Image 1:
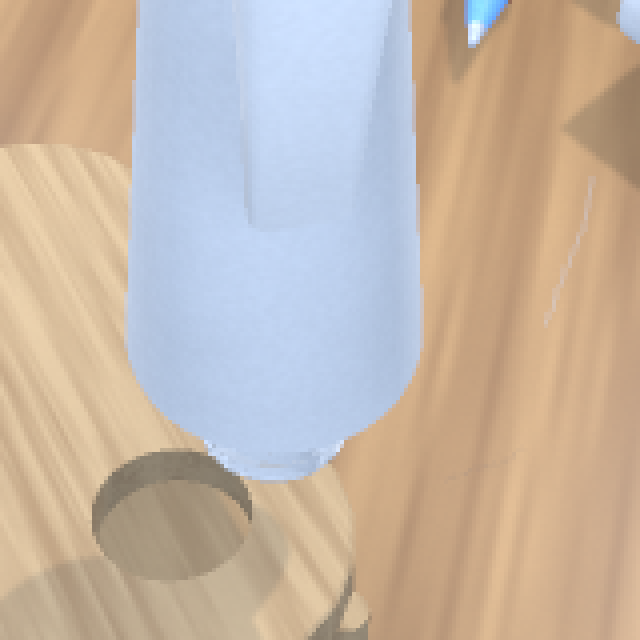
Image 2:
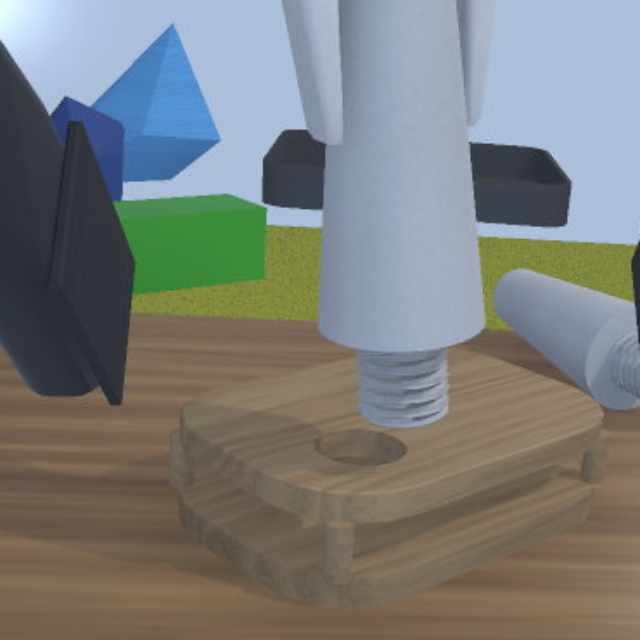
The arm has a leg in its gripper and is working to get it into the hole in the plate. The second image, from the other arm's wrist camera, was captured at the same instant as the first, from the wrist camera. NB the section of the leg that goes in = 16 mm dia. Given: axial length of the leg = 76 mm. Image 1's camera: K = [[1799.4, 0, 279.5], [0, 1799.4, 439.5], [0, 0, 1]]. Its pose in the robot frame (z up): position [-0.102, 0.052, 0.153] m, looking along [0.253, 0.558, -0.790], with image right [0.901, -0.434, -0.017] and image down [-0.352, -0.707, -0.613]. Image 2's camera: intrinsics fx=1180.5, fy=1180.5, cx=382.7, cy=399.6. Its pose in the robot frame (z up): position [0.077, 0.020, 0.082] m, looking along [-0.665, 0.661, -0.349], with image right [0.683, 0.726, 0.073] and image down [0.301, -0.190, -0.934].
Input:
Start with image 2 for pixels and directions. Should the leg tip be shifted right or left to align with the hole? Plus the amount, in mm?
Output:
7.1 mm left
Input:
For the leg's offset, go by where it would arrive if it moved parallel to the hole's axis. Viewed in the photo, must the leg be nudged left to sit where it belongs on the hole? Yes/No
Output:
Yes
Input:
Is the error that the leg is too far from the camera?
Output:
No
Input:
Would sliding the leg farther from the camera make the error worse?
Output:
No
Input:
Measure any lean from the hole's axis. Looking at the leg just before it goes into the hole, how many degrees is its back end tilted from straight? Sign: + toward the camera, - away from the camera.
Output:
+3°
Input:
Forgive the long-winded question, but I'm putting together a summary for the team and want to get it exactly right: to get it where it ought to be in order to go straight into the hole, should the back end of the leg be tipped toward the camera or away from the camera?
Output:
Away
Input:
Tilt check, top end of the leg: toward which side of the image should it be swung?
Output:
Right
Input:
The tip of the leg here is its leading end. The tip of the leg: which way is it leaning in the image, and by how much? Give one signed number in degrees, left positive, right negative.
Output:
-6°
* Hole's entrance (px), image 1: (171, 513)
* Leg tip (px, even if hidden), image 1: (274, 418)
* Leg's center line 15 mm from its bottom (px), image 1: (274, 334)
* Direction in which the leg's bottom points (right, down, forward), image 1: [0.00, 0.52, 0.85]
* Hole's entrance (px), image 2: (360, 446)
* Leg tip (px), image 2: (403, 410)
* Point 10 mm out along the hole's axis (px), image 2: (364, 395)
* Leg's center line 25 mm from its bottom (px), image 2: (400, 270)
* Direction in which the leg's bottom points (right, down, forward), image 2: [0.03, 0.92, 0.40]
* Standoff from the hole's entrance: 11.1 mm
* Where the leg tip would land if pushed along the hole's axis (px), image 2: (398, 469)
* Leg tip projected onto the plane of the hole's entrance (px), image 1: (276, 484)
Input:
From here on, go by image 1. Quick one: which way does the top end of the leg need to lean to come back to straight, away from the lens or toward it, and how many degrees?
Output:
Away from the lens, 7°
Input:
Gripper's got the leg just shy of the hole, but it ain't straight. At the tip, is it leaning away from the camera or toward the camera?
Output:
Away
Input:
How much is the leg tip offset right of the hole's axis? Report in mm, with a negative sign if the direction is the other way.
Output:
11.2
